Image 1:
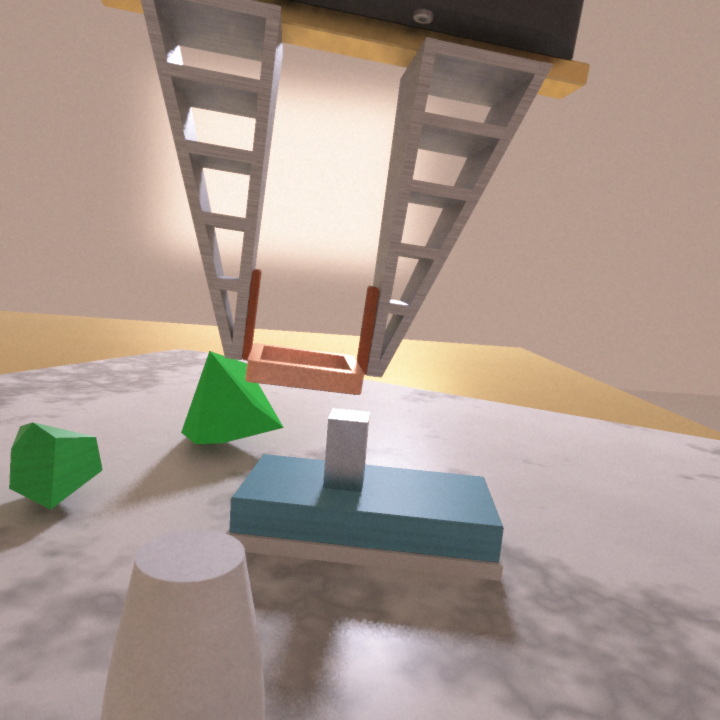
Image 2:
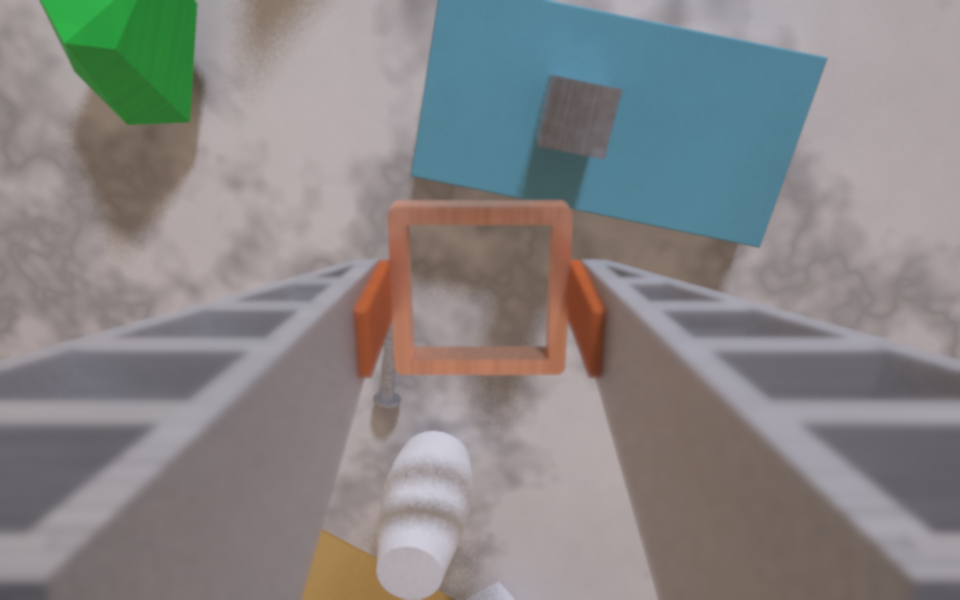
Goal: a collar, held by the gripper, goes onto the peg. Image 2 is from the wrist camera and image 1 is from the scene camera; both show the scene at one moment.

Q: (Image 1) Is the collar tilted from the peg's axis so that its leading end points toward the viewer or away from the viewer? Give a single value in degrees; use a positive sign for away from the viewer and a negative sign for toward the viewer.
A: 0
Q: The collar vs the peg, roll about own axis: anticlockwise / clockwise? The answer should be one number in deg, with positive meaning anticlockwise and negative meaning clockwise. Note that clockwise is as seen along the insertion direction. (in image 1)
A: 11
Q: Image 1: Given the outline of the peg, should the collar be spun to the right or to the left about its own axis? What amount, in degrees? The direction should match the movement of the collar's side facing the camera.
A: 11° left
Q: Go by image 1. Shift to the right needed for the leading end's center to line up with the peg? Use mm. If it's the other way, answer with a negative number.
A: 16
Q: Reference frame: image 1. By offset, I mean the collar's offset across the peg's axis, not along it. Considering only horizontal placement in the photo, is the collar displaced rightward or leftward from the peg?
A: It's displaced leftward.
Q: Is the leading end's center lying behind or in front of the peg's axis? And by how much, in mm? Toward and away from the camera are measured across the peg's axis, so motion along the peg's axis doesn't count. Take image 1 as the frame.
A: 31 mm in front
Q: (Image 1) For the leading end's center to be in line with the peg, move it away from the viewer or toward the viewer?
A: Away
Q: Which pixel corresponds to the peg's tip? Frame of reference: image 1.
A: (349, 415)
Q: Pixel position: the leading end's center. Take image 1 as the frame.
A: (302, 377)
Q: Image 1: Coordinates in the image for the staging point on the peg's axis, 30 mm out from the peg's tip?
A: (356, 332)
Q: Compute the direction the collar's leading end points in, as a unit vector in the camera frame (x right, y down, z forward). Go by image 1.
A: [-0.15, 0.98, 0.15]
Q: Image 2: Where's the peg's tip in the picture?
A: (579, 118)
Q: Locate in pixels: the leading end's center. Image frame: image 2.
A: (480, 284)
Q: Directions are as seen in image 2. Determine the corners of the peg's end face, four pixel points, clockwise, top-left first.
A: (553, 75), (622, 89), (604, 159), (537, 145)
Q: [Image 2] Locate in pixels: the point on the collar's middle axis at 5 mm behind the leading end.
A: (480, 292)
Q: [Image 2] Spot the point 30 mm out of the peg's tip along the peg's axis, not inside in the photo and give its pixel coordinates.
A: (594, 131)
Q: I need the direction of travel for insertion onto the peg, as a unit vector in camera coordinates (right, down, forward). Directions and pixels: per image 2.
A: [0.07, -0.34, 0.94]
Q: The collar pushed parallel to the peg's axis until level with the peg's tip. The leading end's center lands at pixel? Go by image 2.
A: (485, 257)
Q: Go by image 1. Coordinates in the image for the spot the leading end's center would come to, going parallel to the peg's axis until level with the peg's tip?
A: (298, 437)
